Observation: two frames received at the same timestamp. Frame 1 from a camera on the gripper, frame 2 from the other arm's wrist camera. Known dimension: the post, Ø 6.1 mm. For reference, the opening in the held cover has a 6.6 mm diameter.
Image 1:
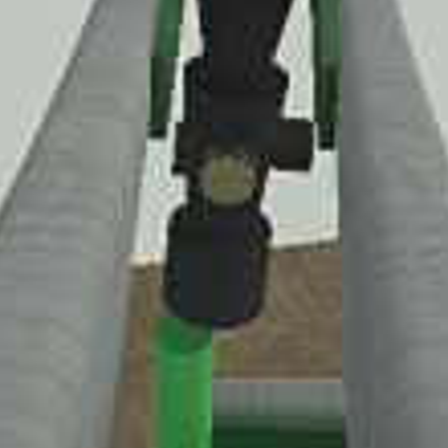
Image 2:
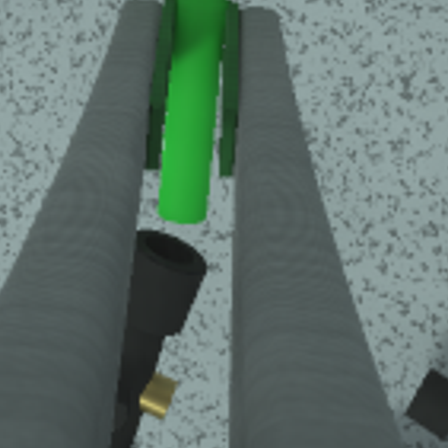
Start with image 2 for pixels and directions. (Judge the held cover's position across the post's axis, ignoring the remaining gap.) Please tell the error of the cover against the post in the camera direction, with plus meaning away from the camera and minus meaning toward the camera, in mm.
-2.7 mm
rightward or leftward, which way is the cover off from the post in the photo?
leftward
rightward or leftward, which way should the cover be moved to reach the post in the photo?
rightward
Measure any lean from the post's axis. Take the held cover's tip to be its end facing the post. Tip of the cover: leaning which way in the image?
Right
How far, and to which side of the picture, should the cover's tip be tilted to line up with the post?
17° to the left
